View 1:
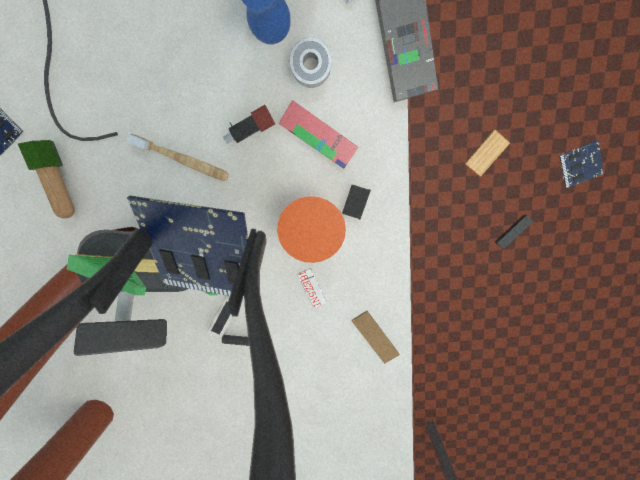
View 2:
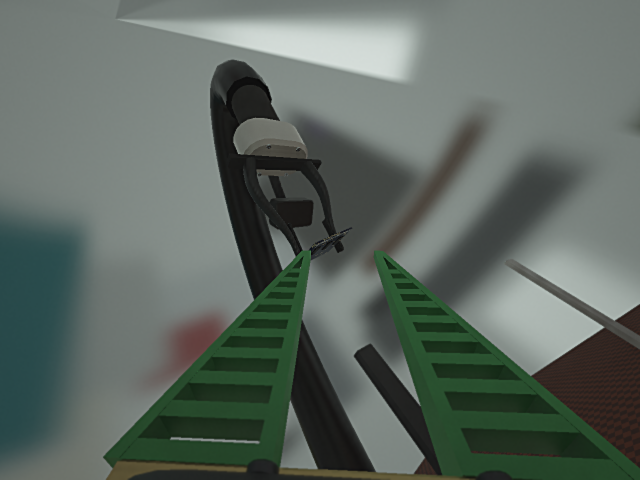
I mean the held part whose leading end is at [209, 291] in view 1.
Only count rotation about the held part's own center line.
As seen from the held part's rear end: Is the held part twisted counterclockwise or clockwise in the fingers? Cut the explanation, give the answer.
clockwise

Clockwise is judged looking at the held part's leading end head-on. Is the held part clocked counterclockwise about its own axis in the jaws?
yes
